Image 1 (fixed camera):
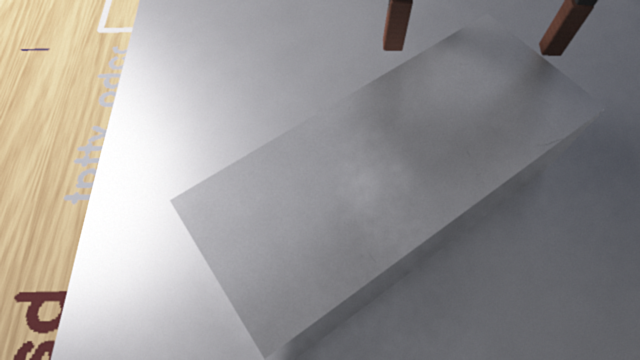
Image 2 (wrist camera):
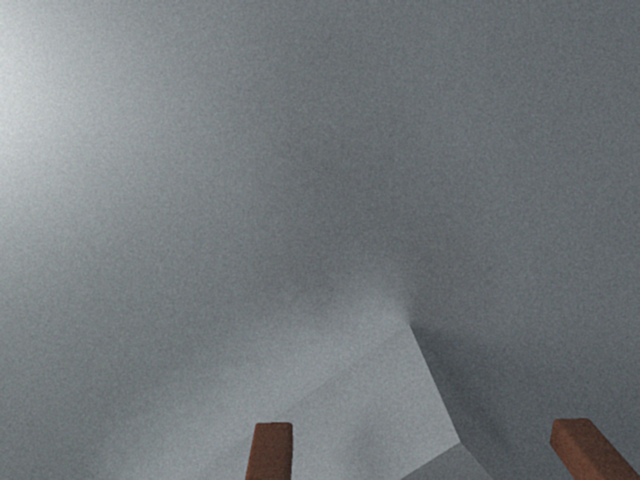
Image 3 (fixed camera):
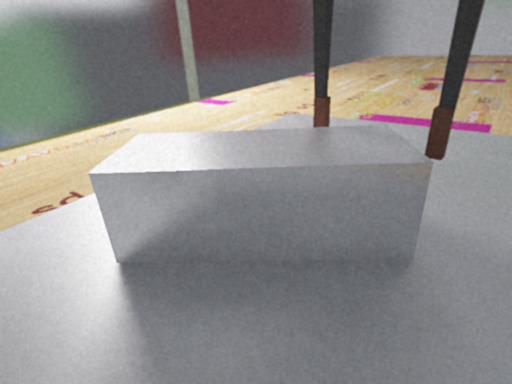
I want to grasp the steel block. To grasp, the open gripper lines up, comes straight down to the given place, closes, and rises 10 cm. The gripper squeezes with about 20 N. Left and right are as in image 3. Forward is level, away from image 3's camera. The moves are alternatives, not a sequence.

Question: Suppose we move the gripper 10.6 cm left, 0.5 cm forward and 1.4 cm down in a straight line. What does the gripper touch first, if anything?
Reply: The steel block

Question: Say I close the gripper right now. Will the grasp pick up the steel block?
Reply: No

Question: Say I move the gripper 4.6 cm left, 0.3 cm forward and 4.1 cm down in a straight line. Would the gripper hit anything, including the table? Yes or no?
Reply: Yes
